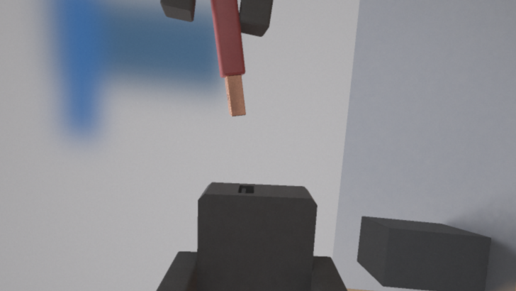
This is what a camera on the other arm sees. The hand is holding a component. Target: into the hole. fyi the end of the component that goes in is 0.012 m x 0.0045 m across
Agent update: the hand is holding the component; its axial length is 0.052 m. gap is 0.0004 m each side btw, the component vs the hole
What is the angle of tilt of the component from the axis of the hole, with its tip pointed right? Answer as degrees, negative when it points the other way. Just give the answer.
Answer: +9
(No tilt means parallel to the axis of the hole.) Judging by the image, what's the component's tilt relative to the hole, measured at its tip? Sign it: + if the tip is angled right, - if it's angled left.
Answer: 9°
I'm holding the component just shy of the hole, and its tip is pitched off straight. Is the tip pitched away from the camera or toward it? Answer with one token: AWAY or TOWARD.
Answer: AWAY
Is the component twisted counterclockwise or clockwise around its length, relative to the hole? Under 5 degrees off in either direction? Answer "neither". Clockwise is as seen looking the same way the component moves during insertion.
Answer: counterclockwise
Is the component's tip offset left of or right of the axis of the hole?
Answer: left
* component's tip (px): (237, 115)
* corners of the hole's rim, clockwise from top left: (239, 185), (254, 185), (253, 193), (237, 192)
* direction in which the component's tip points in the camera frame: [0.10, 0.96, 0.27]
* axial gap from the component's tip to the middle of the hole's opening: 24.4 mm
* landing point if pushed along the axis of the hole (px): (234, 189)
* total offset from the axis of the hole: 4.0 mm
